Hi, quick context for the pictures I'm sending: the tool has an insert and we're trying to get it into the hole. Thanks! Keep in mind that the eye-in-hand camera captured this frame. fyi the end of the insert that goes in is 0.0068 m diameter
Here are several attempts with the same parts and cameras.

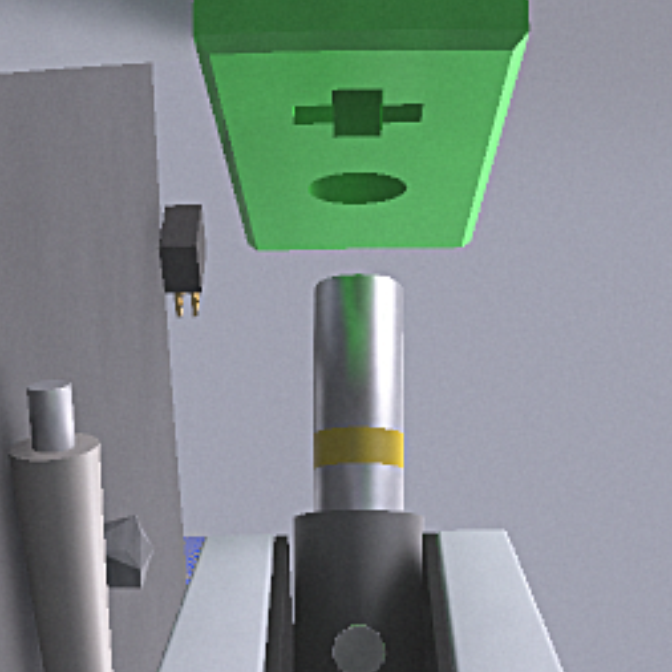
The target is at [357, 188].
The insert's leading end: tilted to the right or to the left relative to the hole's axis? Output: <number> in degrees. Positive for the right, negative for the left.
+1
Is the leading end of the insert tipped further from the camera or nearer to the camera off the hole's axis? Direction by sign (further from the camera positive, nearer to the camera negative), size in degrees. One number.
+1

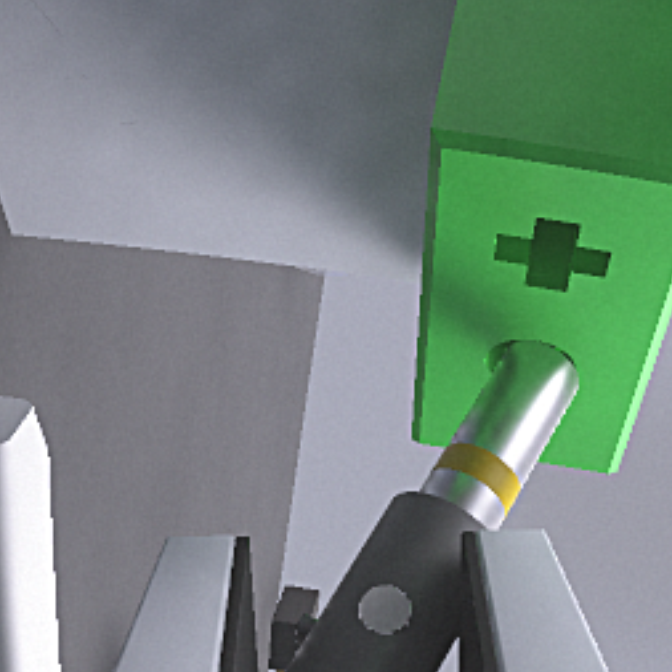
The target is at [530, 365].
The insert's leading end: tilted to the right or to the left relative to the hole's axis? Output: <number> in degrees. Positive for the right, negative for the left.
+19
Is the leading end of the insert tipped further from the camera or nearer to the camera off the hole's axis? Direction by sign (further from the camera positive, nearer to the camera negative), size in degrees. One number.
+4

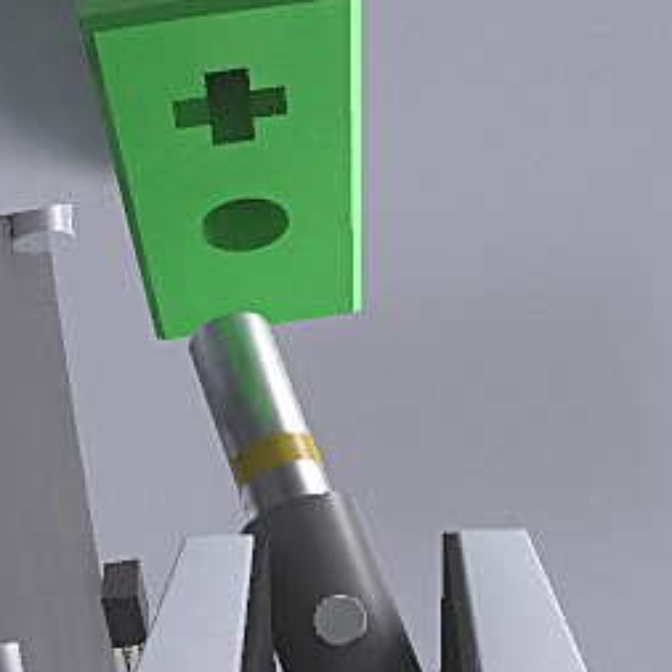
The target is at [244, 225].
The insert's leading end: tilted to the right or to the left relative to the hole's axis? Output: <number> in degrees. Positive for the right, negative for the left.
-11
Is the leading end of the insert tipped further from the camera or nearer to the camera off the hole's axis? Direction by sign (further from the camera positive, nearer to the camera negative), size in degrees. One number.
-1

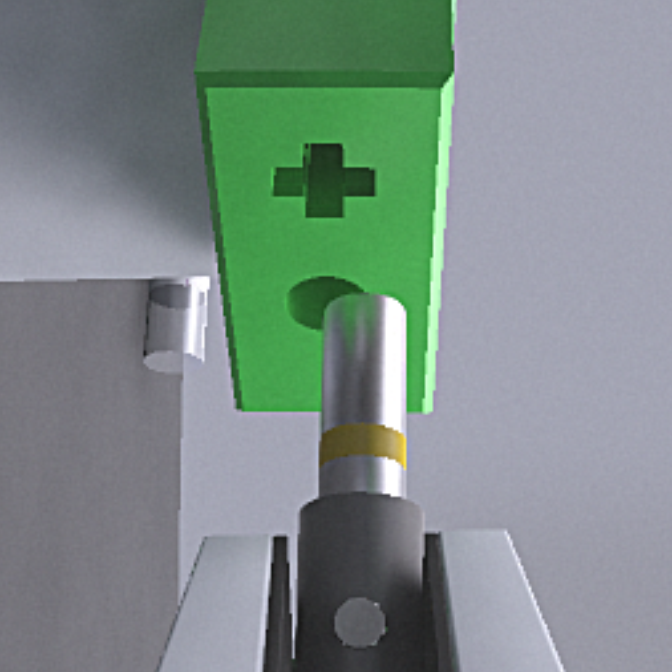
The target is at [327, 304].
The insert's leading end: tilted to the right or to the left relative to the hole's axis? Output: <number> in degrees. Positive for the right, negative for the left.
-1
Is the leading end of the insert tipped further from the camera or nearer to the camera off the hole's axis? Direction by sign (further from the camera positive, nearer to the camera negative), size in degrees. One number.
-11

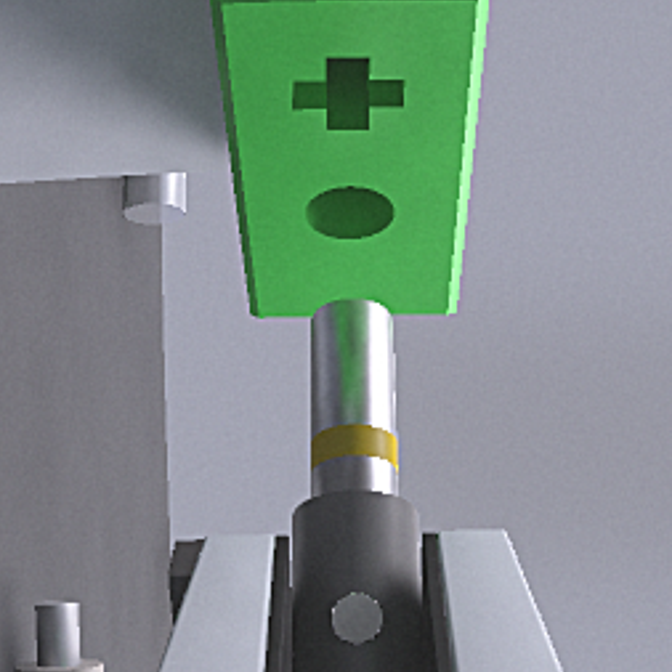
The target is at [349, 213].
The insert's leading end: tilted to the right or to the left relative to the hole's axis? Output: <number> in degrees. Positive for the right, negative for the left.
0
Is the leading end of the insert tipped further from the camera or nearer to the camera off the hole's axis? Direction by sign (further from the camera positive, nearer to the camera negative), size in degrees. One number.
0

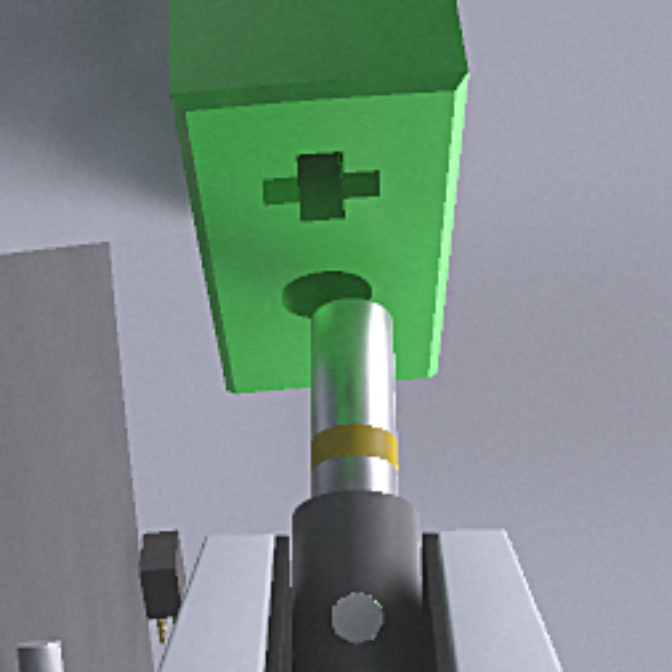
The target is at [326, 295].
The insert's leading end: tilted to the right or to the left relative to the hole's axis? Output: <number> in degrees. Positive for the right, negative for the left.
+4
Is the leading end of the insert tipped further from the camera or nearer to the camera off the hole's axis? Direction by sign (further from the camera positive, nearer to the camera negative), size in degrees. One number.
+3
